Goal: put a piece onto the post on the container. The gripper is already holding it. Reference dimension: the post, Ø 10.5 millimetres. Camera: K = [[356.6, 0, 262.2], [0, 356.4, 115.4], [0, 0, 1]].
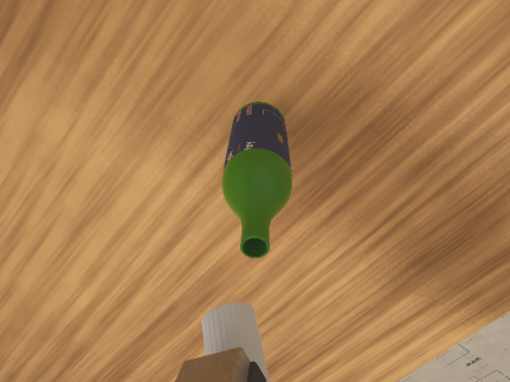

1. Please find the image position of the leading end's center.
(228, 315)
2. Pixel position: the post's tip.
(254, 247)
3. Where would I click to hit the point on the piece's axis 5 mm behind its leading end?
(231, 333)
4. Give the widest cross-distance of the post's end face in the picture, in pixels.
30 px
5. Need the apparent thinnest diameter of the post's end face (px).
23 px
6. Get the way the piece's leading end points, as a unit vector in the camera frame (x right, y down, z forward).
[-0.24, -0.62, 0.75]
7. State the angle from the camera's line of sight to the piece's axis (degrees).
68 degrees
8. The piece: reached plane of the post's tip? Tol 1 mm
No
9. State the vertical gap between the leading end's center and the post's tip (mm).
23.8 mm
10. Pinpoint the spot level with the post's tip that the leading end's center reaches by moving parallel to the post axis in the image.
(234, 254)
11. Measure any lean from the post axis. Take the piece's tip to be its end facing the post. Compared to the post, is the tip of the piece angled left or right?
Left.
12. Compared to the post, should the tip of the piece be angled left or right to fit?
Right.
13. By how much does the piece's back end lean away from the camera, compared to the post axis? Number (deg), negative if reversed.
15
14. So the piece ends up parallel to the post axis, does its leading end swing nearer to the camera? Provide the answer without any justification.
No
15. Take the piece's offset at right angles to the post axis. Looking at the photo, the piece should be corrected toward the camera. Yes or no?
Yes
